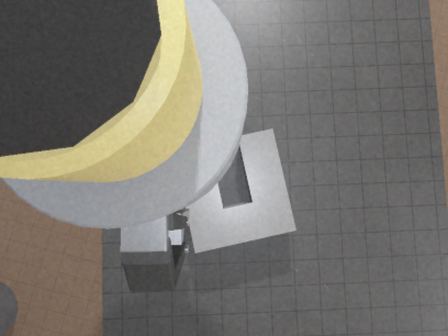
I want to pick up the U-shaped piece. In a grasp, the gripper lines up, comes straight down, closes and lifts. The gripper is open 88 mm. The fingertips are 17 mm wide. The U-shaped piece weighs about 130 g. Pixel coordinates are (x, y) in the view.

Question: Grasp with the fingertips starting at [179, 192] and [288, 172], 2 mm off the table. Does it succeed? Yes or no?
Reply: Yes
